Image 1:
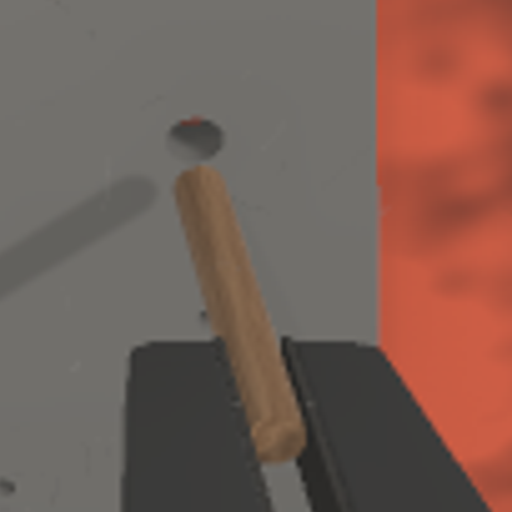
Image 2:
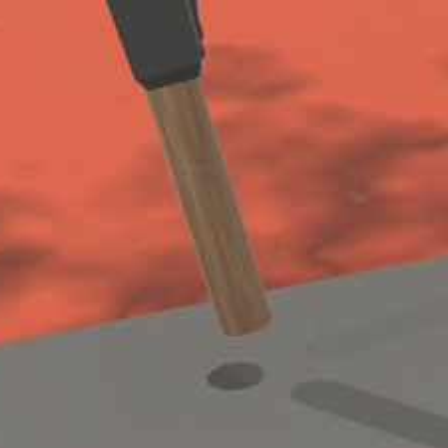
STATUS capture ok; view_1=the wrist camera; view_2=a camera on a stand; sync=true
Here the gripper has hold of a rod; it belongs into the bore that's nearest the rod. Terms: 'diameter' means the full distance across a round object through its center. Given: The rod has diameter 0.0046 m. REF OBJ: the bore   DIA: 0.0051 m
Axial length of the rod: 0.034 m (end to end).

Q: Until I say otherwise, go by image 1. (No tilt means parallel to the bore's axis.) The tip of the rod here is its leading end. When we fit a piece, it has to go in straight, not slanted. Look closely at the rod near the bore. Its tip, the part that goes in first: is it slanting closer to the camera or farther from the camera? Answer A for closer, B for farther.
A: B
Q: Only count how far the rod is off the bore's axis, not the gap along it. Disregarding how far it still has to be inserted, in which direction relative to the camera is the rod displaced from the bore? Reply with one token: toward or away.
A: away
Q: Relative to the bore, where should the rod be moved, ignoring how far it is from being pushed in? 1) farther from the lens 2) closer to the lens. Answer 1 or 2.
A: 2
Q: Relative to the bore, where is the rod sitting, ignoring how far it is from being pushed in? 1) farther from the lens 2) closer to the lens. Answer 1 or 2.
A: 1
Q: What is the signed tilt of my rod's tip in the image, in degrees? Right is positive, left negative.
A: -6°
